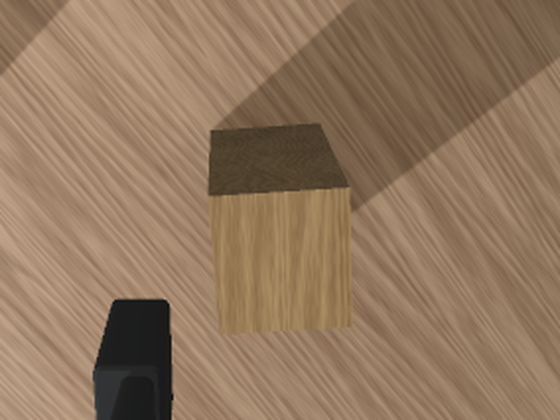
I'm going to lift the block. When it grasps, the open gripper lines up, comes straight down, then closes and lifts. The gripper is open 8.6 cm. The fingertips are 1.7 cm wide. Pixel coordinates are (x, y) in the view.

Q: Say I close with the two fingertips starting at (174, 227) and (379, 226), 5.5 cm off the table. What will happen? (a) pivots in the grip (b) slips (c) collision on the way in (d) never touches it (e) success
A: e
